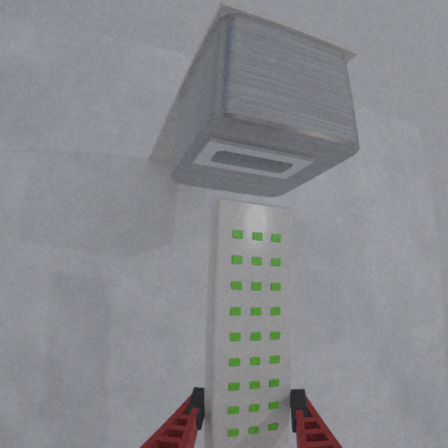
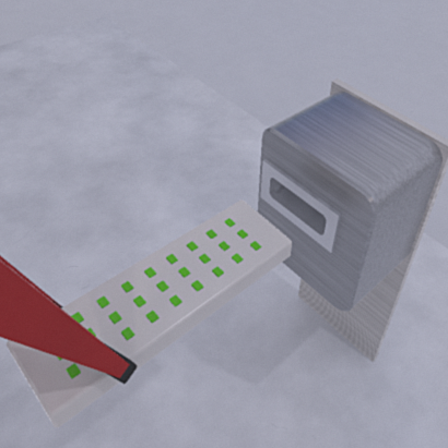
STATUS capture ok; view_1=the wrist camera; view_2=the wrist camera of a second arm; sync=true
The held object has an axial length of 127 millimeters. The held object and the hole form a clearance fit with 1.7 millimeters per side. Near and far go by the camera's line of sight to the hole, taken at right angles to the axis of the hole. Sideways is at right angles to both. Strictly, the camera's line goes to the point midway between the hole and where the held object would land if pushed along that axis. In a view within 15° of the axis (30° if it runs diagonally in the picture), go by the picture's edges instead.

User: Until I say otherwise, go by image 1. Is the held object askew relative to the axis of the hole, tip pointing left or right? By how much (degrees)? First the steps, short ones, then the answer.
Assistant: Tip at (252, 205)
50 mm back along its center line: (250, 304)
If it were straight, that would be at (251, 304)
The difference has a component of 1.5 px left
At about 2.09 px/mm, that's 1.5 / 2.09 = 0.7 mm
Its tail end leans asin(0.7 / 50) = 1° that way, so its tip points right
Answer: 1 deg right
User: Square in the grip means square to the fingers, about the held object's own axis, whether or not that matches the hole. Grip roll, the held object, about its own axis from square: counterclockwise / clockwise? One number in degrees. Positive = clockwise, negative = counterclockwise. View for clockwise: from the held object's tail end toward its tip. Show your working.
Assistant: Across its tip, its midline runs from (216, 200) to (284, 210)
Square in the fingers, that would run from (215, 205) to (290, 205)
So it's rolled about 28° clockwise
Answer: 28
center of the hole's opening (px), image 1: (252, 162)
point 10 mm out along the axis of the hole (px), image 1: (252, 180)
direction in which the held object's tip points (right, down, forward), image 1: [0.02, -0.91, 0.40]
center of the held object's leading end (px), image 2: (266, 226)
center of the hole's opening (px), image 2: (296, 205)
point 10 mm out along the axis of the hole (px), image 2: (283, 214)
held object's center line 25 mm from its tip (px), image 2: (230, 250)
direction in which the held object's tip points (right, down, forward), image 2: [0.71, -0.40, 0.58]
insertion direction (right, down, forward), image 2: [0.70, -0.41, 0.59]
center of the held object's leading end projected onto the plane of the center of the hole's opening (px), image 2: (296, 205)
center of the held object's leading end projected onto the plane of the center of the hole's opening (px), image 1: (252, 162)
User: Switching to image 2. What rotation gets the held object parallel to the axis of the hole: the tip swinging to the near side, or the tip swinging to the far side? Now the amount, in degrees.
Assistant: 1 deg to the far side
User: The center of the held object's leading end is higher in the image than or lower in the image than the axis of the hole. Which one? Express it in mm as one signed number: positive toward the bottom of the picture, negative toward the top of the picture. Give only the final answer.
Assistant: 0.0
